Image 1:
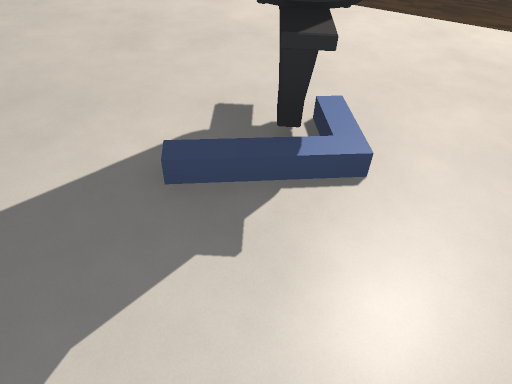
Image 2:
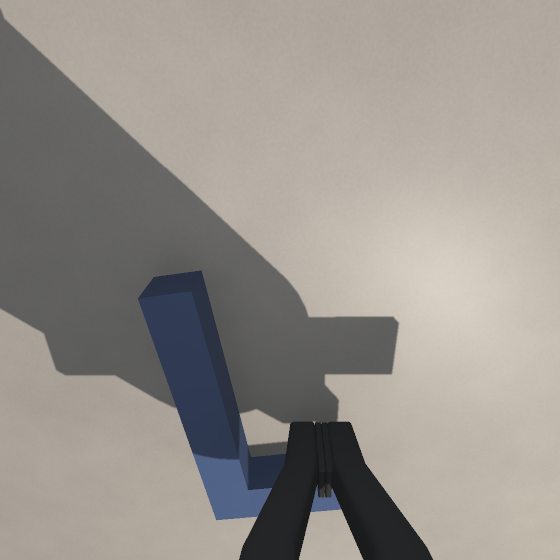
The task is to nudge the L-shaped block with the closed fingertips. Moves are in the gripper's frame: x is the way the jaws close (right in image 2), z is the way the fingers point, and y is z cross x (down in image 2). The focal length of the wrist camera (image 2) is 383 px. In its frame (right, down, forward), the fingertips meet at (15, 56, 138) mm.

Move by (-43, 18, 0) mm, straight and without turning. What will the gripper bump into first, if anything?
The L-shaped block

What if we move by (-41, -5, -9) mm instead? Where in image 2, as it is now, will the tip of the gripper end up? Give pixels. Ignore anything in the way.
(200, 446)
